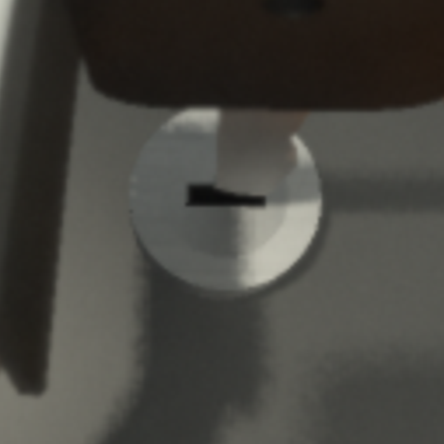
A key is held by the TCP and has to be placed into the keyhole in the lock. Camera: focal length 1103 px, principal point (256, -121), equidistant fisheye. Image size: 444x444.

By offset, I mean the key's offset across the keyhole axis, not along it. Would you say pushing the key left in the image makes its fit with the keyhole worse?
No
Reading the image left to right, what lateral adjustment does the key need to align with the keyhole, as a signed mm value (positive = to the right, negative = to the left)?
-2.7 mm
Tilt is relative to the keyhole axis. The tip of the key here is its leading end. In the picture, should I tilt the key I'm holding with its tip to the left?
Yes
